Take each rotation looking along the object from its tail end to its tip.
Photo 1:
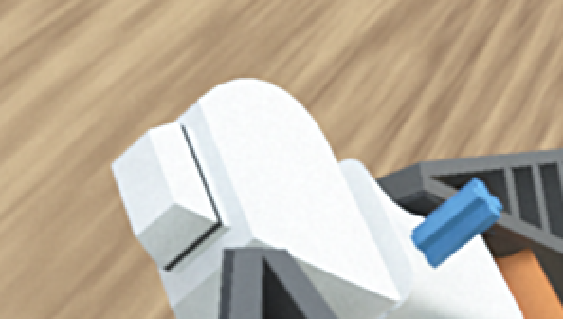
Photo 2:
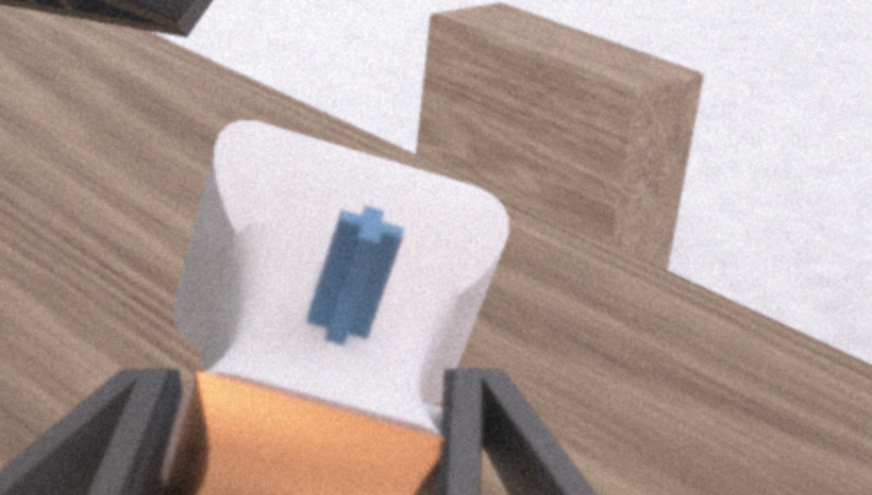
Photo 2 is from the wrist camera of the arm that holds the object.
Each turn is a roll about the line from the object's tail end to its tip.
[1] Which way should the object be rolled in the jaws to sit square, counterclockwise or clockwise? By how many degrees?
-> Counterclockwise, 19°
